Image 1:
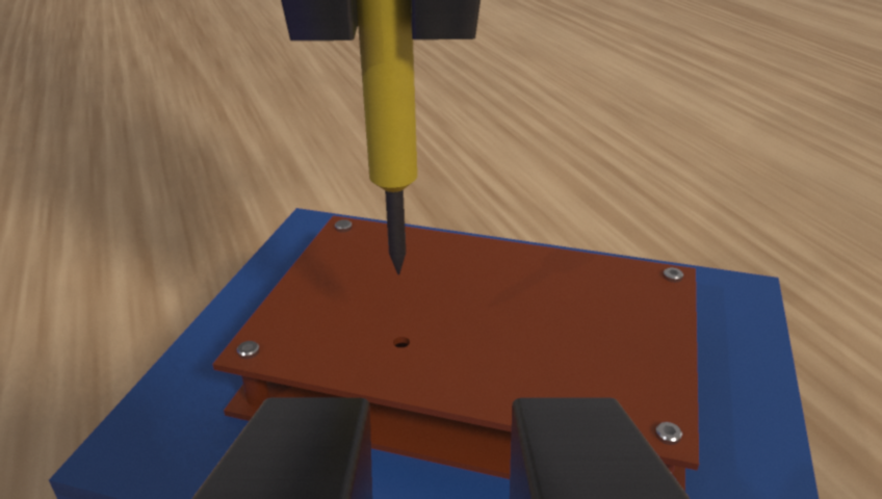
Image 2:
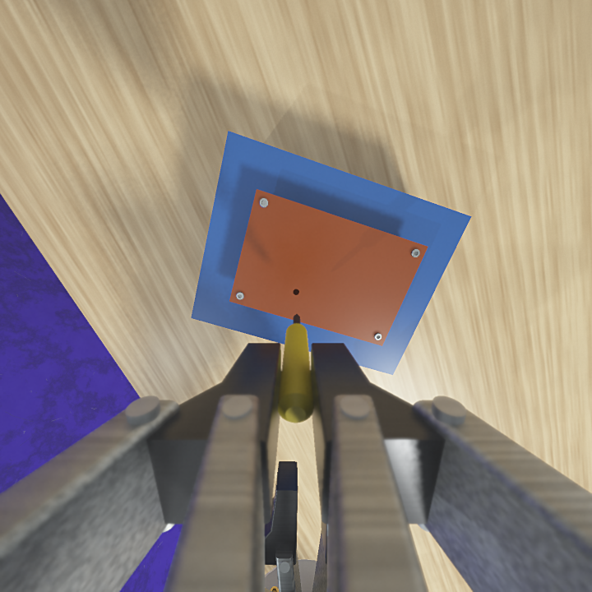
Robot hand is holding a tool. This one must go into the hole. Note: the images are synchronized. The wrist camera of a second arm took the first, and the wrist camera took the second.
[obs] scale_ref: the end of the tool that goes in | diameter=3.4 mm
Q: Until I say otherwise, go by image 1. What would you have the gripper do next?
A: Move the tool 5.6 mm to the far side. Then guide it straight in.
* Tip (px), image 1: [398, 274]
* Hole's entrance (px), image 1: [401, 342]
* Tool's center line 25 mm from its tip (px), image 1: [392, 158]
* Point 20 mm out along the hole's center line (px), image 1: [397, 267]
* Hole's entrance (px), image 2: [296, 292]
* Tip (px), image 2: [296, 314]
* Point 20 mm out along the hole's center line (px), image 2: [296, 302]
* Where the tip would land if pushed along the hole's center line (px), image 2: [296, 301]
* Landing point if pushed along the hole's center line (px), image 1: [402, 359]
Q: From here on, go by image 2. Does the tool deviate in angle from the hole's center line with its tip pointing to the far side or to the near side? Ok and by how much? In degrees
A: 0°
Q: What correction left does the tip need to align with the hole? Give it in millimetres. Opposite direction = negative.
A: +0.4
